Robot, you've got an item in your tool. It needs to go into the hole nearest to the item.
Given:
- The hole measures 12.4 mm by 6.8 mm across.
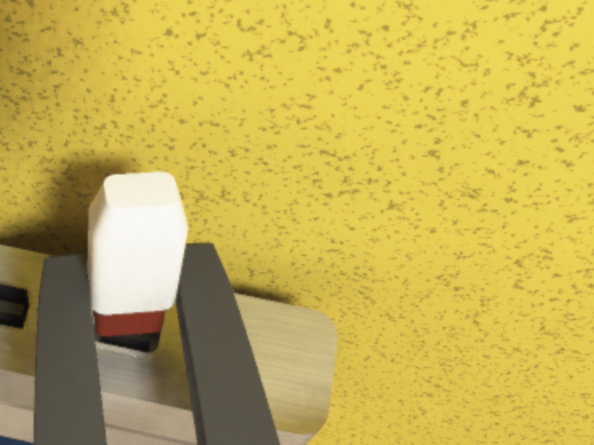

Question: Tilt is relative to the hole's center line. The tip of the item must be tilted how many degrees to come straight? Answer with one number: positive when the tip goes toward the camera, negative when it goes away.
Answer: -11°

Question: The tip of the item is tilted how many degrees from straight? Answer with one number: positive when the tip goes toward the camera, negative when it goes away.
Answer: +11°

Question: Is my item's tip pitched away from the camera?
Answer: No.

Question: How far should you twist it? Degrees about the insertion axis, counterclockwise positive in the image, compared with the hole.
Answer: -19

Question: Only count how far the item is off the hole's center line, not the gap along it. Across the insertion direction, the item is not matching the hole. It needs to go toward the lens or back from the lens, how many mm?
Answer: Back from the lens, 2 mm.
